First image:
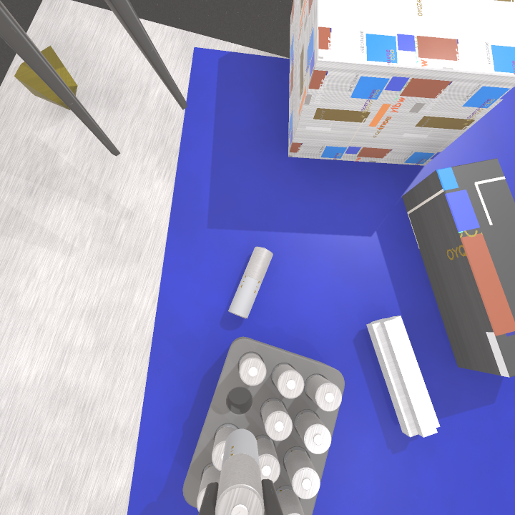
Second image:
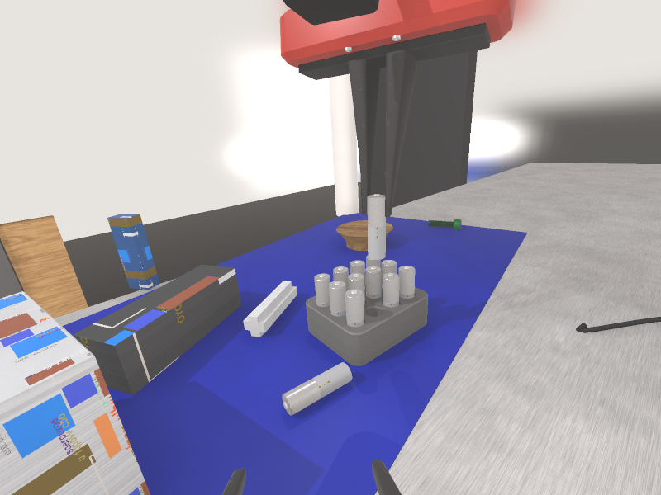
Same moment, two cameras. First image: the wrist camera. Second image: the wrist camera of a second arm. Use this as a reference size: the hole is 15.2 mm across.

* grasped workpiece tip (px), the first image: (241, 446)
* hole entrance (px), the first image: (239, 400)
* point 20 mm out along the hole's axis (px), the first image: (239, 409)
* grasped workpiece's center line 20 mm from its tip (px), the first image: (240, 466)
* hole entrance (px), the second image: (374, 311)
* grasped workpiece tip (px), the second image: (376, 256)
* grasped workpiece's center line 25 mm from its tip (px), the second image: (376, 227)
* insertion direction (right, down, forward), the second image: [0.07, 0.94, 0.34]
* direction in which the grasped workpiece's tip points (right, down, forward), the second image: [0.05, 0.94, 0.35]
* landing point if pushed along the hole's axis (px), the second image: (377, 306)
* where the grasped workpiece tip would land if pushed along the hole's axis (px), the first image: (240, 415)
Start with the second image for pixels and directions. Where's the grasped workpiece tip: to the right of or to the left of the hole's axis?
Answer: right
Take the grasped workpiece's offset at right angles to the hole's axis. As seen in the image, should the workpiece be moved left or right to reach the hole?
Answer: Left
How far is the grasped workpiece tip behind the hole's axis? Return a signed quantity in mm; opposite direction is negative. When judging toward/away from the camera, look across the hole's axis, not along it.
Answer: 7.6
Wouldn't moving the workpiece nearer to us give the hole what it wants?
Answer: Yes
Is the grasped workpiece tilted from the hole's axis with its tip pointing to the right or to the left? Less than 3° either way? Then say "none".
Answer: none
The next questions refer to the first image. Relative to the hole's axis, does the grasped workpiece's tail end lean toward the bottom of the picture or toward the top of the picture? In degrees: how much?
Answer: 0°
